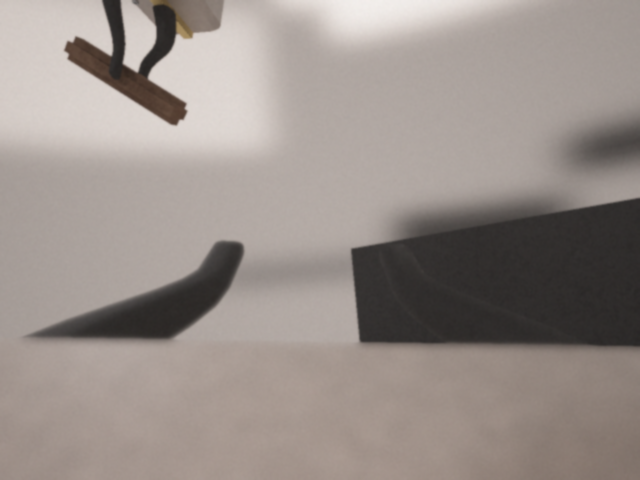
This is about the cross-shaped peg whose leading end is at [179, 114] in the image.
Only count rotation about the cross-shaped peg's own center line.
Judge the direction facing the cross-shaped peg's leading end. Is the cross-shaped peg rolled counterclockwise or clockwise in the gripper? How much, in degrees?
Counterclockwise, 16°
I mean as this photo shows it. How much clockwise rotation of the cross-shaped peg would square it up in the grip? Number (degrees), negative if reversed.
16
